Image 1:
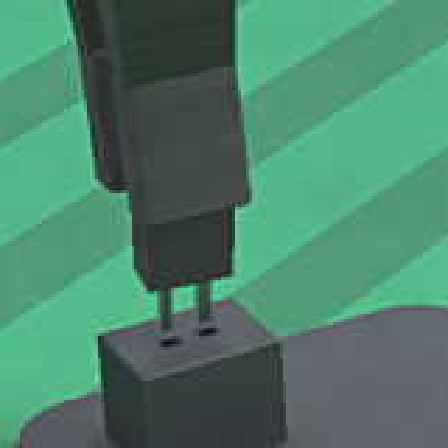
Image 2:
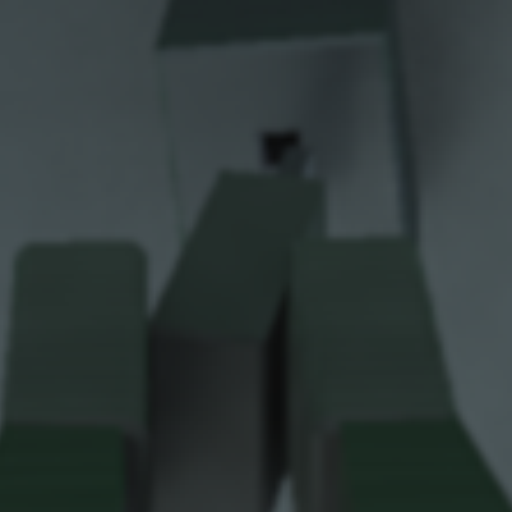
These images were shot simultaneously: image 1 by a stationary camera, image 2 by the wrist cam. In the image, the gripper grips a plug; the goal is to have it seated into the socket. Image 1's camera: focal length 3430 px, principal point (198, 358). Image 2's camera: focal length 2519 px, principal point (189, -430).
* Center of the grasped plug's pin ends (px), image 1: (183, 323)
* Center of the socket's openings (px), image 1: (188, 335)
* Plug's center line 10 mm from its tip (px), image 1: (183, 257)
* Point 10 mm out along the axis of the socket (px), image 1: (182, 264)
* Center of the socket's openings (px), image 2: (286, 189)
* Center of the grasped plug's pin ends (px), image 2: (300, 198)
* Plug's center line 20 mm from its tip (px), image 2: (227, 380)
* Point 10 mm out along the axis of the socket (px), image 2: (276, 271)
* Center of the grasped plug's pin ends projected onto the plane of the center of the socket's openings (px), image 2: (301, 187)
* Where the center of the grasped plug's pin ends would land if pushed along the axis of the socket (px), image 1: (184, 333)

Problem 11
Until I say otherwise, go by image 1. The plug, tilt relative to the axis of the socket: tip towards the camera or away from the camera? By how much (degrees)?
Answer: Away, 7°

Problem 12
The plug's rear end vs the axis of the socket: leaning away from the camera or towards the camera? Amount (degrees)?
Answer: Towards, 7°

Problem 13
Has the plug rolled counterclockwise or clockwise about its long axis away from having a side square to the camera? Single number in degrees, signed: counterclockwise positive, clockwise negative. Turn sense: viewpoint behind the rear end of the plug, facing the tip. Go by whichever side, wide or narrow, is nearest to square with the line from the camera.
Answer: 19

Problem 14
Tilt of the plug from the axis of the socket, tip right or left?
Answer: Left

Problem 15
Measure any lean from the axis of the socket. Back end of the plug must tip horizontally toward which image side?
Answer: Left

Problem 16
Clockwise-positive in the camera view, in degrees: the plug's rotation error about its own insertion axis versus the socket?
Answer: 7°

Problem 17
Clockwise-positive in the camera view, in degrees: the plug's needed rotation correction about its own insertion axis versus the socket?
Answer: -7°

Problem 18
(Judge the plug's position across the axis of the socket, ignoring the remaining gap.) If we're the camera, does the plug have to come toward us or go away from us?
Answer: toward us

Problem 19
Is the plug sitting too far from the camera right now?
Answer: Yes
